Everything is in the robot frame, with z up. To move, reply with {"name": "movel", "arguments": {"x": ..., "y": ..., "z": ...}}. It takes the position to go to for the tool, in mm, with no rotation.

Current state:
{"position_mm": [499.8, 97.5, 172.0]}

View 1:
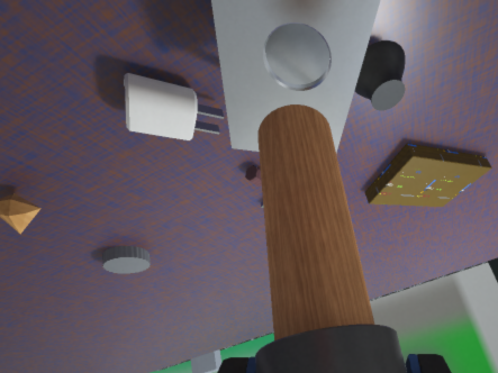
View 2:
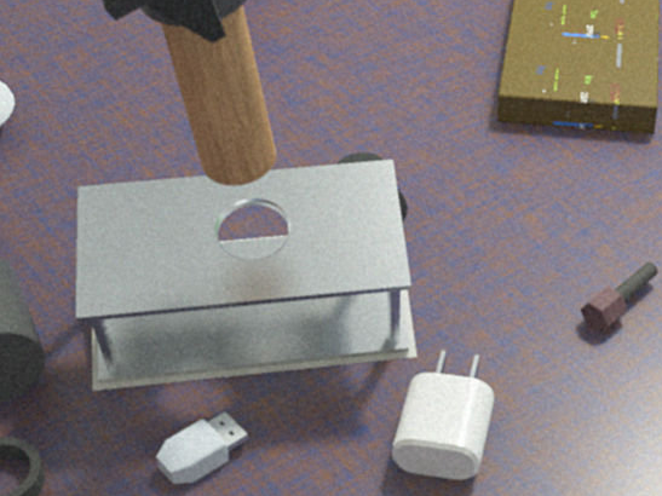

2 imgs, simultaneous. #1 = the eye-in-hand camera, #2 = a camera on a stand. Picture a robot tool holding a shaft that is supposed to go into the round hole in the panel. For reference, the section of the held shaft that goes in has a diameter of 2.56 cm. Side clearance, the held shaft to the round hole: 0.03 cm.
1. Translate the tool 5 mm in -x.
{"name": "movel", "arguments": {"x": 494.8, "y": 97.5, "z": 172.0}}
